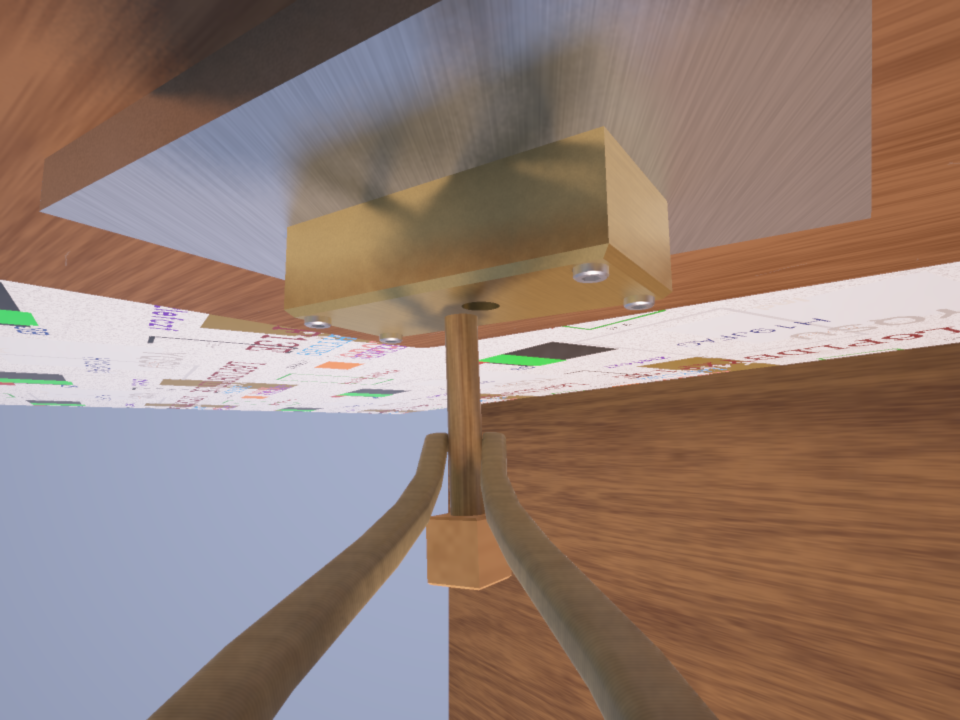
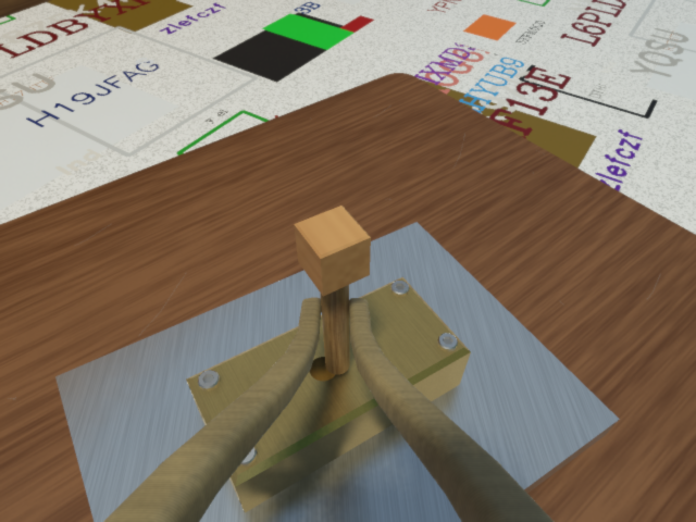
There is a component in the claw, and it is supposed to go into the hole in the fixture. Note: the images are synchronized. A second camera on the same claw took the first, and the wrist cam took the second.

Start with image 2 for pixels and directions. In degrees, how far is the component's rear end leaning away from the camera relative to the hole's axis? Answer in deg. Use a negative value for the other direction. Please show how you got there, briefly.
If it were straight, the component would be seen about 32° from end-on
It's seen about 32° from end-on
Its rear end leans 32 - 32 = 0°
So: 0
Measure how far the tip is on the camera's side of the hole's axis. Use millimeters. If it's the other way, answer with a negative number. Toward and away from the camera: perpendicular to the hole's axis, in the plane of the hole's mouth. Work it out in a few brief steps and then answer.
Image 2: tip at (337, 364), hole at (323, 368)
Image 1: tip at (460, 317), hole at (480, 306)
Let g be the gap along the axis, d the offset away from image 2's camera, and s the offset to the right in image 2
s ≈ 4.3 mm
In image 2 it looks 1.2 mm out along the axis: 0.52 g + 0.85 d - 0.02 s = 1.2
In image 1 it looks 2.4 mm out along the axis: 0.97 g + 0.24 d + 0.01 s = 2.4
Solving: g = 2.4 mm, d = 0.0 mm
So: 0.0
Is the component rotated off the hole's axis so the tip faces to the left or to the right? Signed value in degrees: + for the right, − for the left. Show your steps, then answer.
Tip at (337, 364)
50 mm back along its center line: (332, 244)
If it were straight, that would be at (339, 244)
The difference has a component of 6.7 px to the left
At about 4.44 px/mm, that's 6.7 / 4.44 = 1.5 mm
Its rear end leans asin(1.5 / 50) = 2° that way, so its tip points to the right
So: +2
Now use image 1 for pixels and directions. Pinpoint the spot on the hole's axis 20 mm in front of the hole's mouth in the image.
(481, 398)
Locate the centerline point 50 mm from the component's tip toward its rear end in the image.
(469, 556)
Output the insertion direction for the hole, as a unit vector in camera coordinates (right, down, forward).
[-0.01, -0.99, 0.15]
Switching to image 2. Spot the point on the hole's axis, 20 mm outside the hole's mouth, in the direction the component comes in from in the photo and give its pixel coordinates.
(322, 329)
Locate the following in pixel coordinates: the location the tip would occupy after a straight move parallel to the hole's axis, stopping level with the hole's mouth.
(337, 368)
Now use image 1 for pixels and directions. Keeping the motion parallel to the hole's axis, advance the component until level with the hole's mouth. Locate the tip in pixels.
(460, 306)
